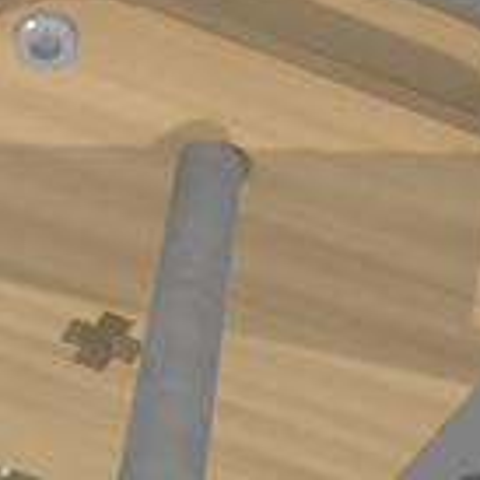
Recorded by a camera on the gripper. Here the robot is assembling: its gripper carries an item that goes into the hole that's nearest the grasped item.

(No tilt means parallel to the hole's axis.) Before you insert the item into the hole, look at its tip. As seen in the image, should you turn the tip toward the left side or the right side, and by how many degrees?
The left side, 11 degrees
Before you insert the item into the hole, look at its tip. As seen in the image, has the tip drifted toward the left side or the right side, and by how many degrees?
The right side, 11 degrees
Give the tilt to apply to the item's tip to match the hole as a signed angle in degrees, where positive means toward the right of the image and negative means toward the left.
-11°
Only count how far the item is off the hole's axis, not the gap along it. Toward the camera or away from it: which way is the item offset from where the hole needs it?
Toward
